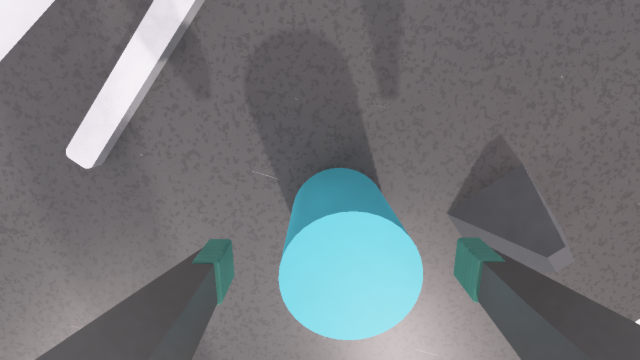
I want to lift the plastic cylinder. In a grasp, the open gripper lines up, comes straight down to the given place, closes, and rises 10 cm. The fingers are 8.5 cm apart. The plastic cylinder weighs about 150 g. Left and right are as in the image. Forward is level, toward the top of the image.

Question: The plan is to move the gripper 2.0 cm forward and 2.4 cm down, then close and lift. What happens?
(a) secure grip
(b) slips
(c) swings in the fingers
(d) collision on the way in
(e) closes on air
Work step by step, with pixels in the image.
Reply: Open fingertips: [244, 189] and [437, 188]
Their height above the table: 4.2 cm
Way in: clear.
The fingers overlap it by 2.9 cm from their tips.
They meet a corner or a slope.
That's too steep for friction to hold.
Answer: b
